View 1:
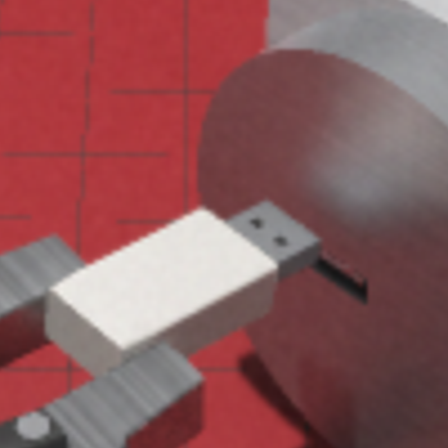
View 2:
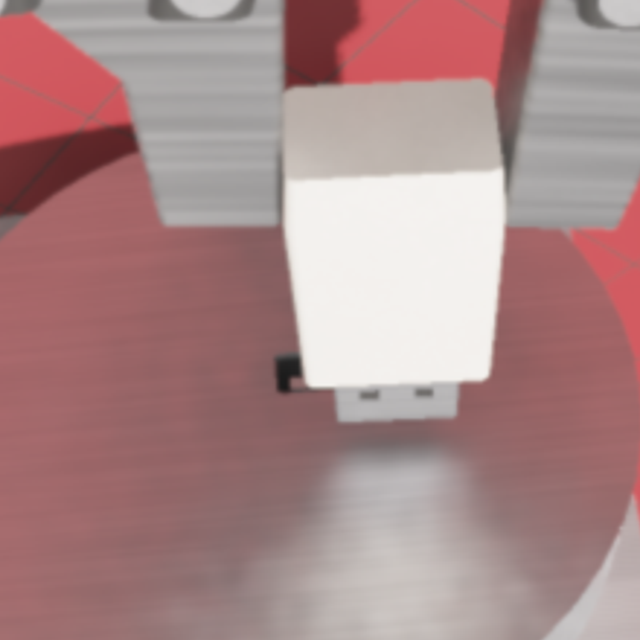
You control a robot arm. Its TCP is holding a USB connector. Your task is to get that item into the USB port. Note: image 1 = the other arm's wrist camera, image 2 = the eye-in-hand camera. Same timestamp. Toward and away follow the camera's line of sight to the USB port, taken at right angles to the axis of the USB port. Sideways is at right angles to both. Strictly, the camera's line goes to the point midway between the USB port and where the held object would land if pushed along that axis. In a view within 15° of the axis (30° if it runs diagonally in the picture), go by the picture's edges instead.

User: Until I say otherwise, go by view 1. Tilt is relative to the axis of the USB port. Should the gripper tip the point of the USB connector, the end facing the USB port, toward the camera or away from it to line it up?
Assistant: Toward the camera
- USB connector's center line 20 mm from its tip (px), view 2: (394, 295)
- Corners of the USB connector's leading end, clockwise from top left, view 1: (267, 198), (322, 239), (318, 261), (263, 221)
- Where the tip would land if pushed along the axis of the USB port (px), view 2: (395, 424)
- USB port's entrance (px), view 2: (334, 368)
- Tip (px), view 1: (292, 230)
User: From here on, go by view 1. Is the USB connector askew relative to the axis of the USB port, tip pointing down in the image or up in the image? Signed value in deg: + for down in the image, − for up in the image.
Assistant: 2
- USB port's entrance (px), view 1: (337, 273)
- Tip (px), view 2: (396, 400)
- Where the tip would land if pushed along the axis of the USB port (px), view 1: (313, 217)
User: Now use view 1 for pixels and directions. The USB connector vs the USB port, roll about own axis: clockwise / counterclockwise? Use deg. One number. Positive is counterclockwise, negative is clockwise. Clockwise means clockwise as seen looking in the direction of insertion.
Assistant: -4
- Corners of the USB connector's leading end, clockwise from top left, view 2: (336, 384), (453, 378), (456, 417), (337, 423)
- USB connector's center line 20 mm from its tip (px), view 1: (199, 278)
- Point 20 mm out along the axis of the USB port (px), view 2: (327, 249)
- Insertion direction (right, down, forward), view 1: [0.77, -0.38, 0.51]
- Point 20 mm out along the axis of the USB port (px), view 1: (244, 330)
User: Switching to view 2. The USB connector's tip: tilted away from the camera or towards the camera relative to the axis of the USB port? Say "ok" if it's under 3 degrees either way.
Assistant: Away
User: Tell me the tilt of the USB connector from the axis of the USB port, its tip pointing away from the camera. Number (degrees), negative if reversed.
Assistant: 5
